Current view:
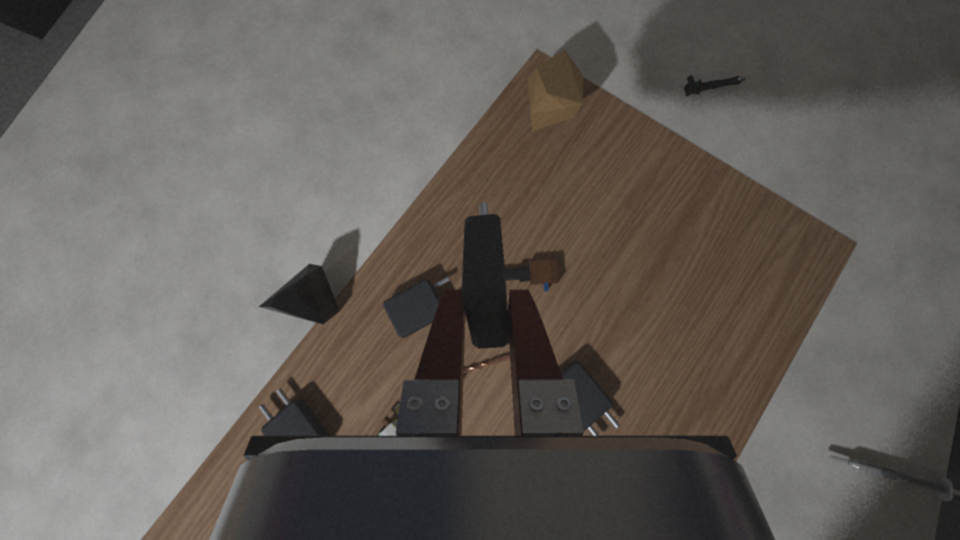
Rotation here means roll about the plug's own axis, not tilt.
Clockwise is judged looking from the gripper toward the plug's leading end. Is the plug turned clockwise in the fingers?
No

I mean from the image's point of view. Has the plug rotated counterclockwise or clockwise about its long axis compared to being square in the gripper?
Counterclockwise

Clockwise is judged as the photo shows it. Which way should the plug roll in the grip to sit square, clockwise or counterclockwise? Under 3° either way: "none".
Clockwise

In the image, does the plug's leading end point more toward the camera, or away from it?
Away
